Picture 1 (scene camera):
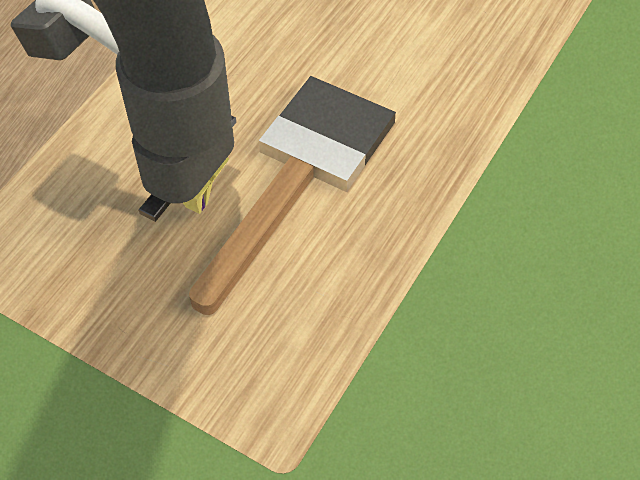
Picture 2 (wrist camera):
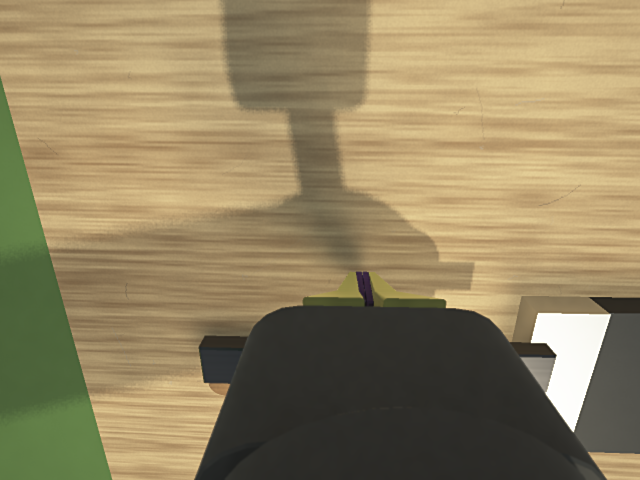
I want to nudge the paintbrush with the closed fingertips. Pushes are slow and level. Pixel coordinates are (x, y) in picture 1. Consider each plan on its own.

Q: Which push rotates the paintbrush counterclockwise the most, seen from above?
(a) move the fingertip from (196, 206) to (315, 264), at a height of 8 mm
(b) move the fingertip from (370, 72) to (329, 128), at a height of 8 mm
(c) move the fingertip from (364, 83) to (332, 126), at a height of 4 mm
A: (a)

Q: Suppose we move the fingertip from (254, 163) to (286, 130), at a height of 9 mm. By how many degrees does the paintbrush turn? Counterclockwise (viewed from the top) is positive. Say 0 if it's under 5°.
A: -10

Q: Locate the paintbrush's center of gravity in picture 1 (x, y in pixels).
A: (303, 165)

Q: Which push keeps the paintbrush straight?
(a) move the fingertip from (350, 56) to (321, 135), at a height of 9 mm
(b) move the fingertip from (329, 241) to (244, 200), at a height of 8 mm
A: (a)

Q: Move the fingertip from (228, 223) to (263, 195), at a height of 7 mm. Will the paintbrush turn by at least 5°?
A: No

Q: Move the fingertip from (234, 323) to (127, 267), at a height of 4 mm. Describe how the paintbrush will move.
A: It slides, and turns clockwise by about 25° (seen from above).
